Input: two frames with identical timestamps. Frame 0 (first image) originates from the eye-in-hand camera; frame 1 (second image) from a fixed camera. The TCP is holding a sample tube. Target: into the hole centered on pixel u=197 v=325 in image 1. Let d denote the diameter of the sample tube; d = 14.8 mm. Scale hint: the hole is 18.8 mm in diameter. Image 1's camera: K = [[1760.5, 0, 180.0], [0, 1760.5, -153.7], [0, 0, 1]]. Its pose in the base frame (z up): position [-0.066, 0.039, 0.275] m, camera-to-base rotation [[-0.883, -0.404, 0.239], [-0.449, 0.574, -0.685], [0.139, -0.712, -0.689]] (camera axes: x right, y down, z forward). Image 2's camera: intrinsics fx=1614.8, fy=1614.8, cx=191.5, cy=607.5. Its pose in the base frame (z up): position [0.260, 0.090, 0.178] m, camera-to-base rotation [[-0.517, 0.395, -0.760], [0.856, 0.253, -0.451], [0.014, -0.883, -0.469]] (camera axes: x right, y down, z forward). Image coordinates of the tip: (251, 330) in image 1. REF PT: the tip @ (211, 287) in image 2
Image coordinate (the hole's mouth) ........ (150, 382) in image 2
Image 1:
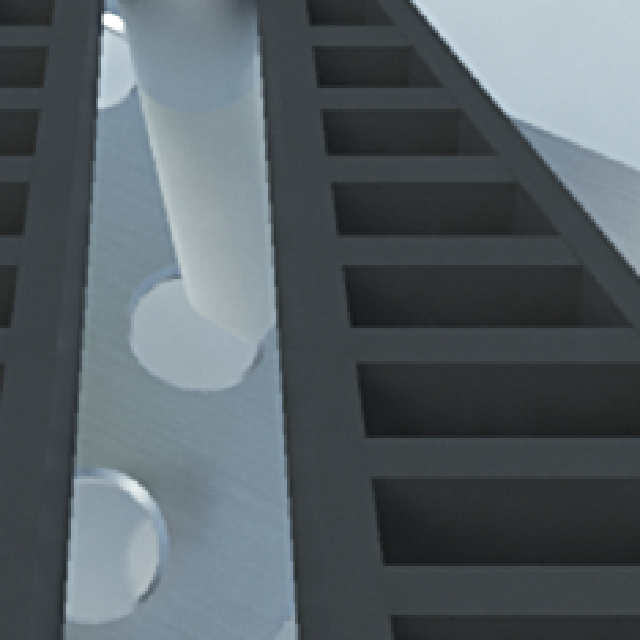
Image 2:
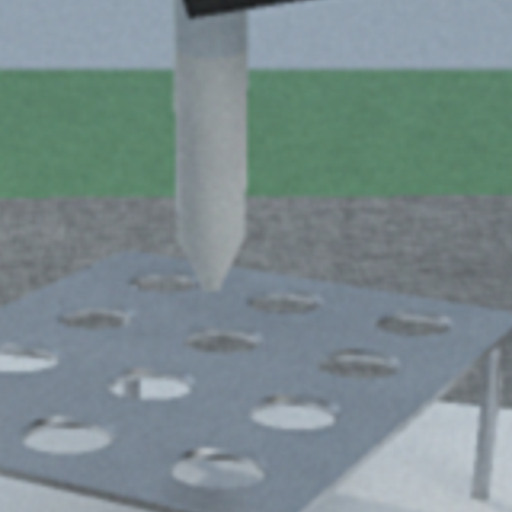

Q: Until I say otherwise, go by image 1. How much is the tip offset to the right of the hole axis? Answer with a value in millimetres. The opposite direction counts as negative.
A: 7.4

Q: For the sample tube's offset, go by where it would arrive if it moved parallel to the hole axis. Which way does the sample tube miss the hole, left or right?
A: right

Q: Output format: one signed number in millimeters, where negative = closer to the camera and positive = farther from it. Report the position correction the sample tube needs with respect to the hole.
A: 11.6

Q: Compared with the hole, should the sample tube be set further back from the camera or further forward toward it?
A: Further back

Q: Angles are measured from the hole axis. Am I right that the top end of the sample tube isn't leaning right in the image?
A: Yes

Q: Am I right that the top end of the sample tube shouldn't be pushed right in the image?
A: No
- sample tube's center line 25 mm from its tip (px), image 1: (231, 221)
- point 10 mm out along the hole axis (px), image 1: (207, 288)
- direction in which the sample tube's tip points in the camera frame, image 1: [0.13, 0.71, 0.69]
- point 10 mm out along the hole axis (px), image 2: (150, 340)
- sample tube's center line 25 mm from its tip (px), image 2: (211, 185)
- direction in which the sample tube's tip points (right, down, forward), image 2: [0.01, 0.73, 0.68]
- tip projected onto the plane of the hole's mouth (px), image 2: (209, 379)
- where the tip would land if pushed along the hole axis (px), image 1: (225, 411)
